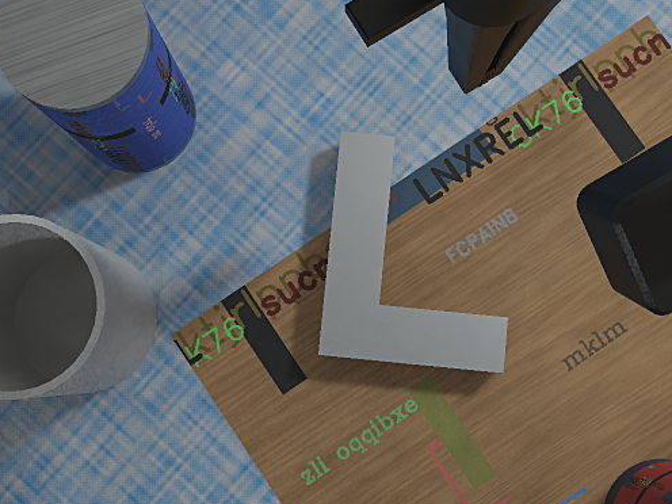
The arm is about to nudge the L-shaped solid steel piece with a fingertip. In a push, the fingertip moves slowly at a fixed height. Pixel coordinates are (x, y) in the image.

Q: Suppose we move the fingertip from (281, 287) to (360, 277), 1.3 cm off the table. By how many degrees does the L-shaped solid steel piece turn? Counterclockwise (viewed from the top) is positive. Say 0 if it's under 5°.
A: 0
